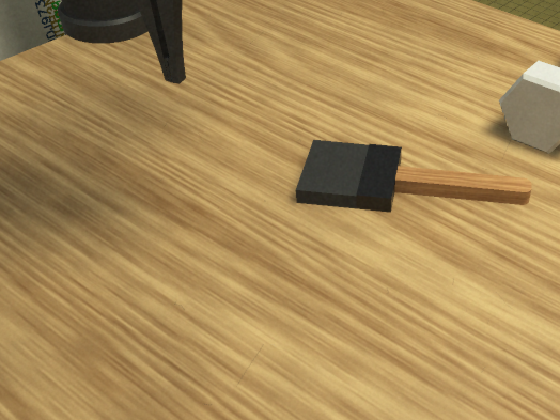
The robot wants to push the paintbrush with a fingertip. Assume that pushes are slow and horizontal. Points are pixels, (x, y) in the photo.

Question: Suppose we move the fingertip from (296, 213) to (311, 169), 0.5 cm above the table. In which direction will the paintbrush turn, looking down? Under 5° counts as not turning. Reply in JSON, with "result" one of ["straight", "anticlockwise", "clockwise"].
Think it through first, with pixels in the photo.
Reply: In the photo, it goes mostly up.
The center of mass is at (387, 178).
The push's line passes left of the center of mass.
Pushing up, left of the center of mass, turns it clockwise.
Answer: {"result": "clockwise"}
